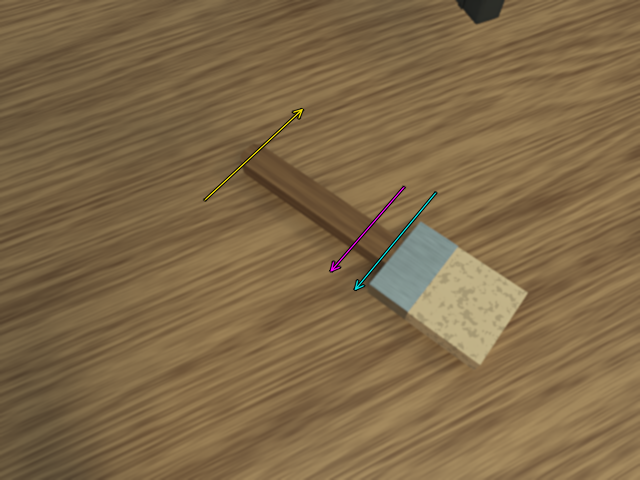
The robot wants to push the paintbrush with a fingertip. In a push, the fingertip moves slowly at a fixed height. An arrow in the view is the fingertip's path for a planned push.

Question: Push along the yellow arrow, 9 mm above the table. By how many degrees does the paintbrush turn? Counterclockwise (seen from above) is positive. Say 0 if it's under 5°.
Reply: -25

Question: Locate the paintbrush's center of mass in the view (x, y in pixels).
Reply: [392, 255]
